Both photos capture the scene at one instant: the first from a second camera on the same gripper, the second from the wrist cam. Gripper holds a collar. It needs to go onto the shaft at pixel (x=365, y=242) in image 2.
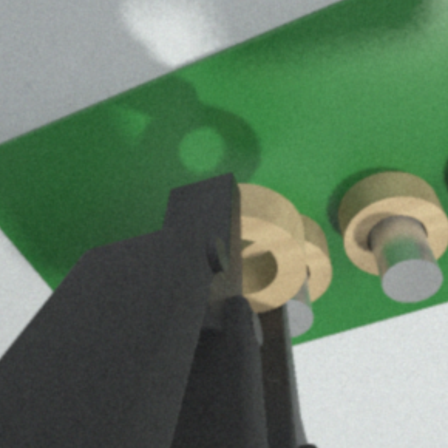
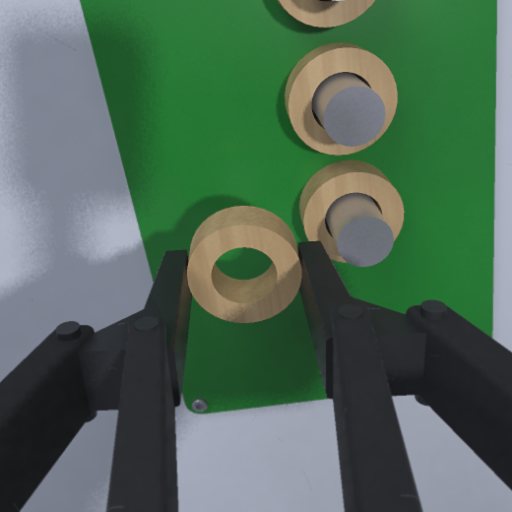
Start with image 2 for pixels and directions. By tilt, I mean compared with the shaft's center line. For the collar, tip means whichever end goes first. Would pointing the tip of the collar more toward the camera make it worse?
Yes

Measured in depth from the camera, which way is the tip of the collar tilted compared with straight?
Toward the camera

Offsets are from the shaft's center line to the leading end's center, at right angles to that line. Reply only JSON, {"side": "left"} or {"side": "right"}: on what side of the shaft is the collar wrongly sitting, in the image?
{"side": "left"}

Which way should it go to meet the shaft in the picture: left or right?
Right
